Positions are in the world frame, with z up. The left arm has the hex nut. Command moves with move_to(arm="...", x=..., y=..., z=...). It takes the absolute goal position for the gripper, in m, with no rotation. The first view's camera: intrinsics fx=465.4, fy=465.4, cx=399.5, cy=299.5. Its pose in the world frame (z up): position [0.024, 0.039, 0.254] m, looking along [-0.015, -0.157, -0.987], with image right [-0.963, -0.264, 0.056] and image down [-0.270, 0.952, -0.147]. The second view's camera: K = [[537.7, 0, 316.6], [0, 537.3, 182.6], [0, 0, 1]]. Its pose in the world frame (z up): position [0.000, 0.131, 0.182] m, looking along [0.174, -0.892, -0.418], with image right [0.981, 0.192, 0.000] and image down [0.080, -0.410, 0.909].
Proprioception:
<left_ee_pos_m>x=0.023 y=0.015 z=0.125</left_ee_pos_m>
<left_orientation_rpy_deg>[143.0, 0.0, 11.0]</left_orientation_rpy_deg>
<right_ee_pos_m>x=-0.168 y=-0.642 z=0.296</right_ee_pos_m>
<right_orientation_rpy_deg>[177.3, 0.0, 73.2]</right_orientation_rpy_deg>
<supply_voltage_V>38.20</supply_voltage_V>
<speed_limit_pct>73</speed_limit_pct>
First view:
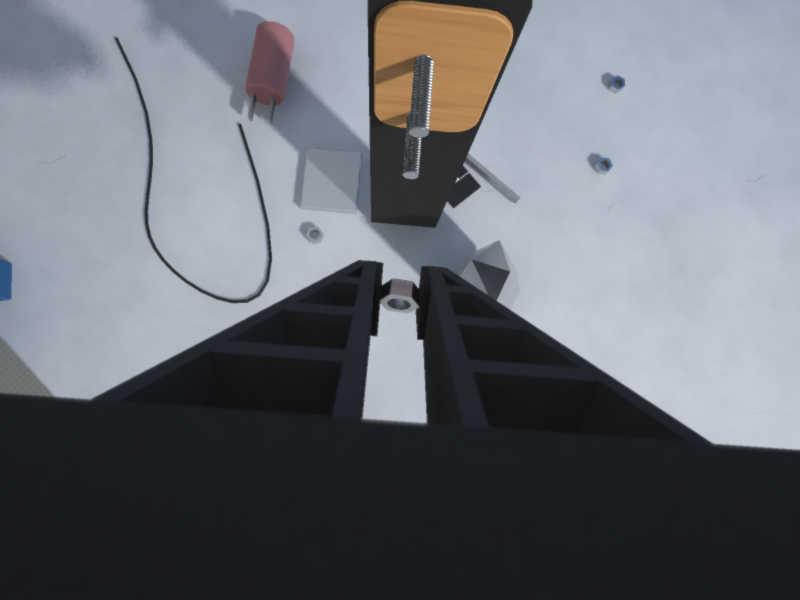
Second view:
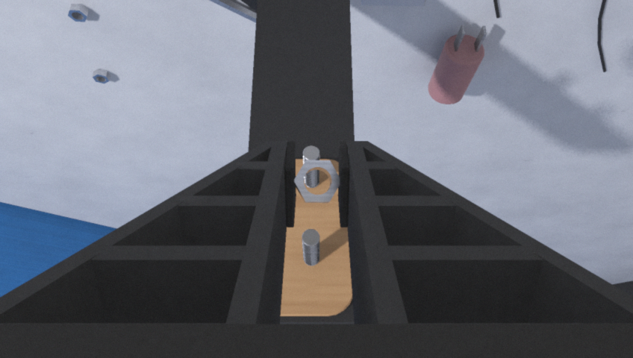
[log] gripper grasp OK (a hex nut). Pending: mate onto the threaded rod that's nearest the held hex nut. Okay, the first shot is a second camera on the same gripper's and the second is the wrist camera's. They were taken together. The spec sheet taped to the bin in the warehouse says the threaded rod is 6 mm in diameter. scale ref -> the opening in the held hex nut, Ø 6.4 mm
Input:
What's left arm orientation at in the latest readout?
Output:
[143.0, 0.0, 11.0]
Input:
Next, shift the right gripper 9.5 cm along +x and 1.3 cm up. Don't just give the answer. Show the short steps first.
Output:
Now at x=-0.168 y=-0.642 z=0.296
Move by x=0.095 y=0.000 z=0.013
x: -0.168 + 0.095 = -0.073
y: -0.642 + 0.000 = -0.642
z: 0.296 + 0.013 = 0.309
Answer: move_to(arm="right", x=-0.073, y=-0.642, z=0.309)
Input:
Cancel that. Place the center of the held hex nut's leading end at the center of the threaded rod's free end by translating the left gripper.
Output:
move_to(arm="left", x=0.030, y=-0.031, z=0.123)
